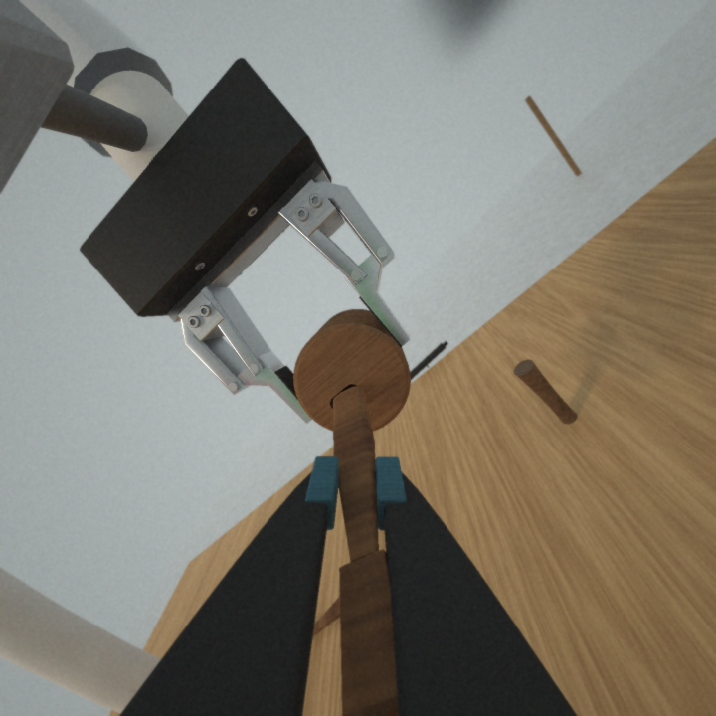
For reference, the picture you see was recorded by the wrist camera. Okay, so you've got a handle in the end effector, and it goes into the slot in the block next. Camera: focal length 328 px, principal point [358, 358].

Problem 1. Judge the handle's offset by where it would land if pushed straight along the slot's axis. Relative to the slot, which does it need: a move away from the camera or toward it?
away
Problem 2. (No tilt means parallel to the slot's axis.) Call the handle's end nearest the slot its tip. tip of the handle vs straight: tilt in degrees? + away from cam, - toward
-5°
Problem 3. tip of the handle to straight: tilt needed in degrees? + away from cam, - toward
+5°
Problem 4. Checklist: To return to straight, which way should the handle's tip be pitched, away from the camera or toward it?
The tip should be pitched 5° away from the camera.
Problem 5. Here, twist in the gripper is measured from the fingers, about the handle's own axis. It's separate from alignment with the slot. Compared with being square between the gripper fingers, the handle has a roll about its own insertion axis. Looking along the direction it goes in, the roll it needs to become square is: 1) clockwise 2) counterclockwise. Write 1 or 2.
1
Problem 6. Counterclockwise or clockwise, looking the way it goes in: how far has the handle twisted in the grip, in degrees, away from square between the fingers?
counterclockwise, 26 degrees
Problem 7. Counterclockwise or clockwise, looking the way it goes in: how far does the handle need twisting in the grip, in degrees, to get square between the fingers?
clockwise, 26 degrees
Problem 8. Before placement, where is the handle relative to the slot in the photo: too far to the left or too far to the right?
It's too far to the right.
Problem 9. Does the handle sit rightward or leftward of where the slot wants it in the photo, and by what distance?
Rightward, 1.3 mm
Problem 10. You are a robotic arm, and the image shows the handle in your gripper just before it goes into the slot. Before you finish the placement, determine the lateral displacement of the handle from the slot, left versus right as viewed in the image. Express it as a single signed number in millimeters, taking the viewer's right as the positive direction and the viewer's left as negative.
+1.3 mm
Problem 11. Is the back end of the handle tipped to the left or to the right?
right
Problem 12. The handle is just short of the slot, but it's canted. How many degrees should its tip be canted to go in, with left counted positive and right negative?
-8°
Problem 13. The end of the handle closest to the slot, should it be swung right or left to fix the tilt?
It should be swung right.
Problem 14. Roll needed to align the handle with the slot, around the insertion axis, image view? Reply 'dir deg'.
ccw 15
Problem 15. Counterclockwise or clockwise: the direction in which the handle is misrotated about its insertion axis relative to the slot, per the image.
clockwise
